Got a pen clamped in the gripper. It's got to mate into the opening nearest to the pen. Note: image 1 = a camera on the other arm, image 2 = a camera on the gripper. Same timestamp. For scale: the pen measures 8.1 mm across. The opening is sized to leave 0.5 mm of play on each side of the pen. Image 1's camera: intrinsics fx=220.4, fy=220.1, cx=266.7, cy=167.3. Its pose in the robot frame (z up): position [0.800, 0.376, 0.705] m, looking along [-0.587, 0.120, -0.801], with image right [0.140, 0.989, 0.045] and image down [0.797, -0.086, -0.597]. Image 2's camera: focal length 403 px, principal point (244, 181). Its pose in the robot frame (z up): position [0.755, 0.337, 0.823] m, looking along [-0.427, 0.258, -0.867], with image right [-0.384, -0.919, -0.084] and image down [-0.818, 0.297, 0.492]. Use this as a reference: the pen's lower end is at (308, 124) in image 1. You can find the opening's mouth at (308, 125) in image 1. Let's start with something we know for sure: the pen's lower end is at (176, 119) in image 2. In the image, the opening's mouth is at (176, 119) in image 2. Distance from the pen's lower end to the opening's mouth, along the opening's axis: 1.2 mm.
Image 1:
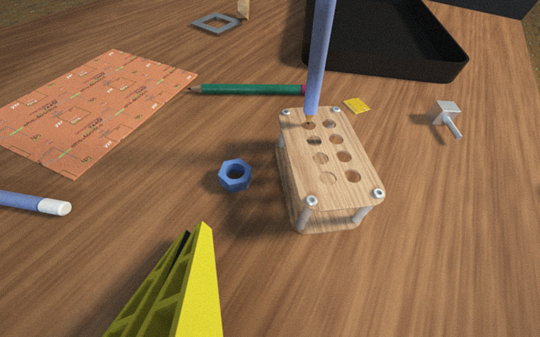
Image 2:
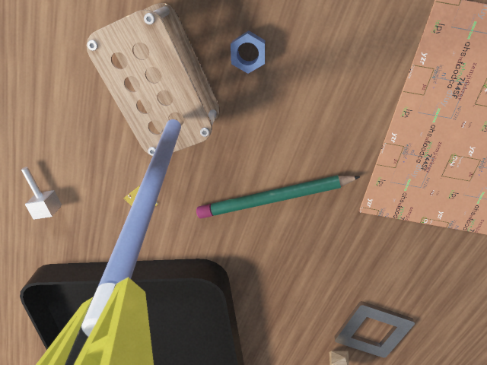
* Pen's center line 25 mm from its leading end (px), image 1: (313, 87)
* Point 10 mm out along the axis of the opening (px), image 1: (311, 112)
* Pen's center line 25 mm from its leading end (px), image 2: (169, 138)
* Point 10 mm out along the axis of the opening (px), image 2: (172, 126)
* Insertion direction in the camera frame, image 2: [0.08, -0.49, 0.87]
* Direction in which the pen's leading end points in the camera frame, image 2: [0.00, -0.52, 0.86]
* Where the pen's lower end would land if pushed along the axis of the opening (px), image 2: (176, 118)
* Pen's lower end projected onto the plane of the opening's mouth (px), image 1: (307, 125)
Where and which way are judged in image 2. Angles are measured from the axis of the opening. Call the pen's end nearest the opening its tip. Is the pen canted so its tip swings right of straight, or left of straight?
Left
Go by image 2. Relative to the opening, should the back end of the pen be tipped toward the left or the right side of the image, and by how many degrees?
Toward the left side, 5 degrees
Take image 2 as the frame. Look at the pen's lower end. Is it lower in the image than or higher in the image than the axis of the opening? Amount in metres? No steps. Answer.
0.0007 m higher
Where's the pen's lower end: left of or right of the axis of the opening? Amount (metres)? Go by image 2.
0.0004 m right
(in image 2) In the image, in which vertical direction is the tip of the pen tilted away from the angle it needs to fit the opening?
Up
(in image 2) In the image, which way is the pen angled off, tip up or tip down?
Tip up
